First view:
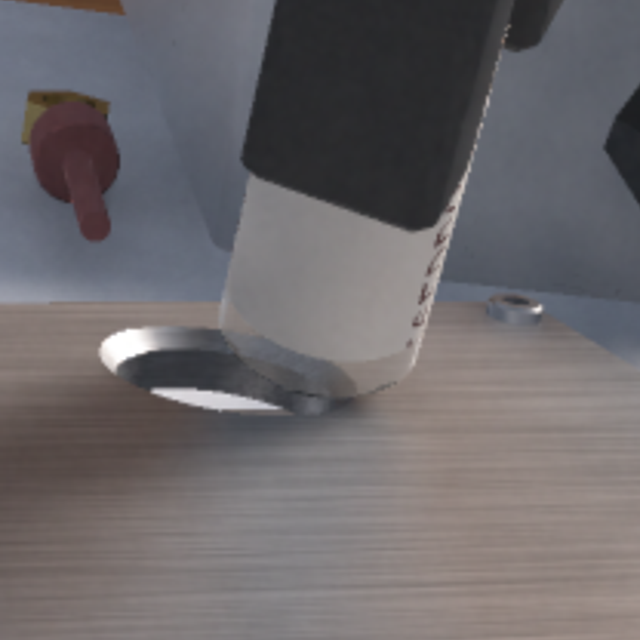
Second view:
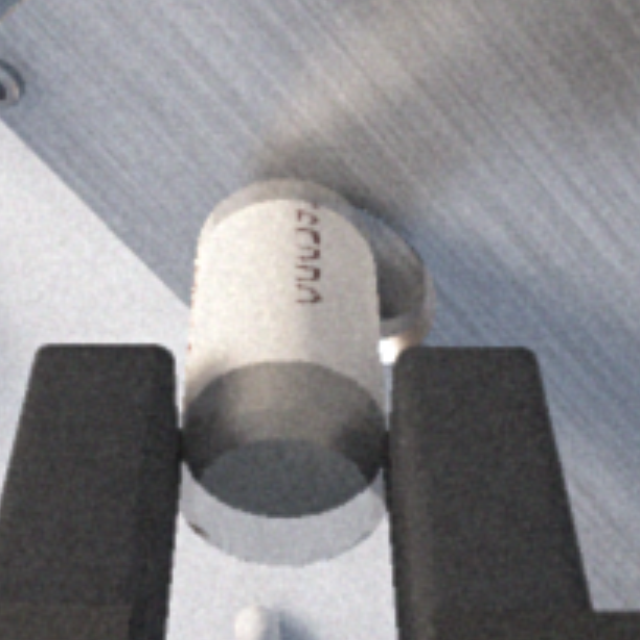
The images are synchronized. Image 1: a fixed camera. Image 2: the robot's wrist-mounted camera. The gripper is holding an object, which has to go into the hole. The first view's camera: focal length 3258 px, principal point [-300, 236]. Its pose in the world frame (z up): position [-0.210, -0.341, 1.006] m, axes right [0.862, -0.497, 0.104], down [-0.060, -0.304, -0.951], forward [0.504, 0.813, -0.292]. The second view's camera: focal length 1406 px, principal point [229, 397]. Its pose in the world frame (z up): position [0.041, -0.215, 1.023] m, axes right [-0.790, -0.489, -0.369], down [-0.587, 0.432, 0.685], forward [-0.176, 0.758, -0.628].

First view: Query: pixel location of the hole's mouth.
[227, 369]
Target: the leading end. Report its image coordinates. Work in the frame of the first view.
[314, 345]
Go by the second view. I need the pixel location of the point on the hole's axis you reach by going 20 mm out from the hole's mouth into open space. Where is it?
[275, 394]
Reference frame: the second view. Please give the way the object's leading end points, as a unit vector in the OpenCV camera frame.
[0.04, -0.63, 0.78]
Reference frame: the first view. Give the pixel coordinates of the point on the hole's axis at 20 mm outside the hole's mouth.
[257, 187]
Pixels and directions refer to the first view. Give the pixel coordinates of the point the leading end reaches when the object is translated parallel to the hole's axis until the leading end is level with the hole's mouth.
[309, 374]
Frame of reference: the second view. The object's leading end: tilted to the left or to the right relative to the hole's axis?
left
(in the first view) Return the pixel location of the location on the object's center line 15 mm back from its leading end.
[342, 233]
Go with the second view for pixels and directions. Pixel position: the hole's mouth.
[331, 284]
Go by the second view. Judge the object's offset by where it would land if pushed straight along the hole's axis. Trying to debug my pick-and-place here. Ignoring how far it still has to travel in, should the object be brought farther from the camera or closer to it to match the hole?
Farther
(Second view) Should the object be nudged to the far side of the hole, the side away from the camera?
Yes
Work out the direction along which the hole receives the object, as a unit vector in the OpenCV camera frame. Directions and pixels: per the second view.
[0.37, -0.68, 0.63]
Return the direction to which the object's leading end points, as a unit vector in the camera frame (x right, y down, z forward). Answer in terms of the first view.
[-0.07, 0.78, 0.62]
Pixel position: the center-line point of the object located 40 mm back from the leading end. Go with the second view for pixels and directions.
[283, 466]
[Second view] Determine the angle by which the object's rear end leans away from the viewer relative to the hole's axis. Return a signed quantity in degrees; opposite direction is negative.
-14.9
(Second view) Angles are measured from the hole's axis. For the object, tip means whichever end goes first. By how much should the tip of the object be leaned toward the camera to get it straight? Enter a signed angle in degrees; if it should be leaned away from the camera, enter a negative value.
14.9°
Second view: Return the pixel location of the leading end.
[285, 246]
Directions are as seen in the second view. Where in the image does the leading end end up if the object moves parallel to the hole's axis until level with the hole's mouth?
[294, 230]
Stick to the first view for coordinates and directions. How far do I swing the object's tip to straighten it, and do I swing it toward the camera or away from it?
21.1°, toward the camera
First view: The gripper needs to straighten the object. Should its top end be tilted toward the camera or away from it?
away
